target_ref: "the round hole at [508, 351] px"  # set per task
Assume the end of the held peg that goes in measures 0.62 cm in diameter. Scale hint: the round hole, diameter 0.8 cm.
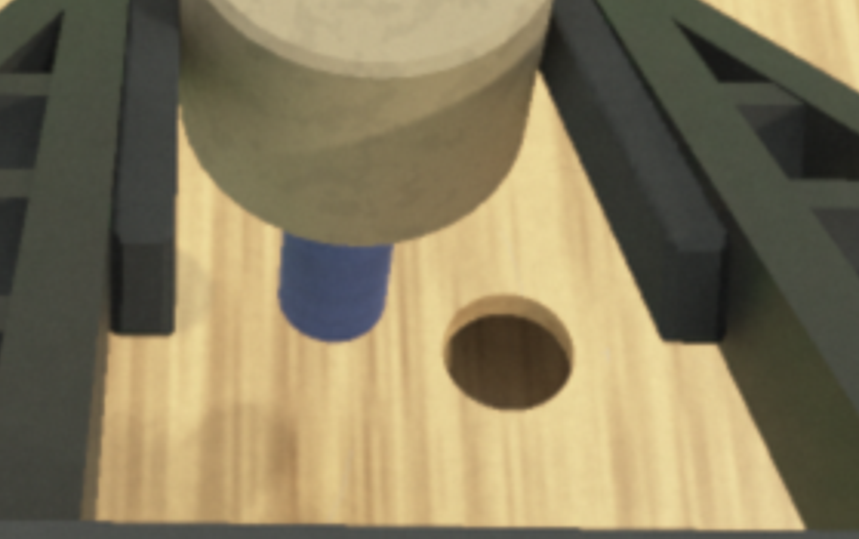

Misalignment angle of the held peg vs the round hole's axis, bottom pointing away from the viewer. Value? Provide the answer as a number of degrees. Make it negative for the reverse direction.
-1

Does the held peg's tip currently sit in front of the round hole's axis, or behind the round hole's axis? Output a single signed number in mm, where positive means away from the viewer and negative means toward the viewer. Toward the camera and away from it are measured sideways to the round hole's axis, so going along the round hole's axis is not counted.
-4

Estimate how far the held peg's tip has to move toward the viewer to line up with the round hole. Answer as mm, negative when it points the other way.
-4

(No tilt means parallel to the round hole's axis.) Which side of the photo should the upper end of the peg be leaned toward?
The left.

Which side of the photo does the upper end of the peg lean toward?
The right.
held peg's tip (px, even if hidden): (331, 301)
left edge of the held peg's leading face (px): (289, 296)
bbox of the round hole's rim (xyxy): [442, 294, 574, 411]
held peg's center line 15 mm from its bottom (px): (347, 152)
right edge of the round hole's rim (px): (574, 358)
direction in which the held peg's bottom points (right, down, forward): [-0.01, 0.65, 0.76]
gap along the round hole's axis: 10 mm
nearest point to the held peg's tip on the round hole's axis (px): (519, 263)
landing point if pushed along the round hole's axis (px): (329, 388)
